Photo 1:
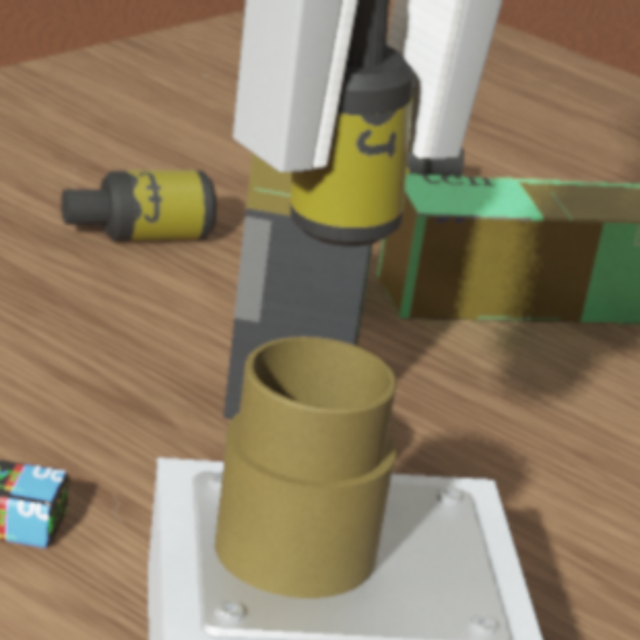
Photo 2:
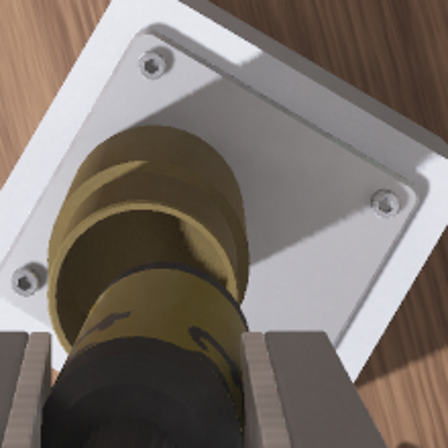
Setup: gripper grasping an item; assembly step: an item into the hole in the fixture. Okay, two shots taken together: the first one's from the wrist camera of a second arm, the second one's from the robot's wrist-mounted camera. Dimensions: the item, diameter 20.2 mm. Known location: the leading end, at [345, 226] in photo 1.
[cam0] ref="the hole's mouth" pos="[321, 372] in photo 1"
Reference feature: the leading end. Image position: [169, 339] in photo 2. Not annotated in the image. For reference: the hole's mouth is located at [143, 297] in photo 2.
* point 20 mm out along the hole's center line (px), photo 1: [335, 273]
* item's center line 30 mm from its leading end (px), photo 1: [355, 63]
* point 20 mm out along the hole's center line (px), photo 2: [134, 356]
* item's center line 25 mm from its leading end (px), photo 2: [140, 438]
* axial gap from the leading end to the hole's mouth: 26.4 mm
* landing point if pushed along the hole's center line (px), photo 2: [175, 264]
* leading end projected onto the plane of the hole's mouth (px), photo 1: [326, 355]
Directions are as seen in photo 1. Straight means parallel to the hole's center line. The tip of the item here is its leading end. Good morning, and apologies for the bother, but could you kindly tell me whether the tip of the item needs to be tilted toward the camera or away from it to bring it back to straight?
Toward
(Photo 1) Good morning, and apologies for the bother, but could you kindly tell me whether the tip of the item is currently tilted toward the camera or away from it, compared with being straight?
Away
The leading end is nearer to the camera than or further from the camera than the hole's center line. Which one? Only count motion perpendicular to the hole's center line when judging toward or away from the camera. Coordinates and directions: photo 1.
further
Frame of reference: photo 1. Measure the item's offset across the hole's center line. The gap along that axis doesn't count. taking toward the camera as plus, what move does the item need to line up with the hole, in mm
+6.8 mm
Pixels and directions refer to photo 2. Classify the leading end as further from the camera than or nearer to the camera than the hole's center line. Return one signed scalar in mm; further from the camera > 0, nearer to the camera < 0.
-5.4
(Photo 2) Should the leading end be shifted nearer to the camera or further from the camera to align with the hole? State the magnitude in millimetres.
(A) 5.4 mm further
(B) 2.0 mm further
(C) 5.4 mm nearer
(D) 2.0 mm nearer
A
